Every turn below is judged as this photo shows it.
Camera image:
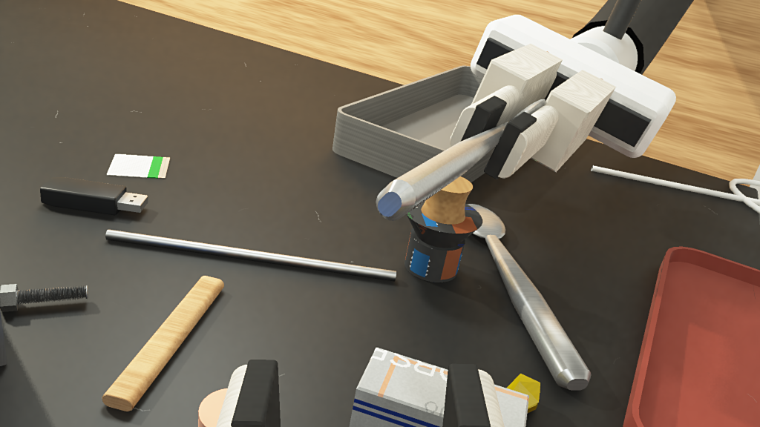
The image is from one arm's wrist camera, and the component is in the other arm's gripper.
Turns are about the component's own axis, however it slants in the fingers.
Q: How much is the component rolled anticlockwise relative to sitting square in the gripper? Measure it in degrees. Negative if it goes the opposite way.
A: -20
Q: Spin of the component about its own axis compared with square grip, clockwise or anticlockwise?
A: clockwise
